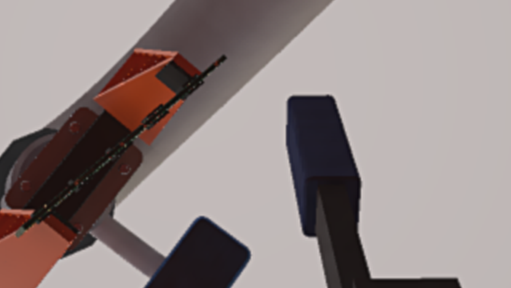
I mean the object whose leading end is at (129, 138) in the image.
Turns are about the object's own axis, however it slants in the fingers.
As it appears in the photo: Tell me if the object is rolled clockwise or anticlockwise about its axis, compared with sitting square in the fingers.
Clockwise
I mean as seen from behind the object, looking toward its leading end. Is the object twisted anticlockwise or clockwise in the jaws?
Anticlockwise
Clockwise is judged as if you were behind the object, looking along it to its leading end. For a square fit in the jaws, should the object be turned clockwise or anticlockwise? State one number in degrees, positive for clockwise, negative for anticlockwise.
11
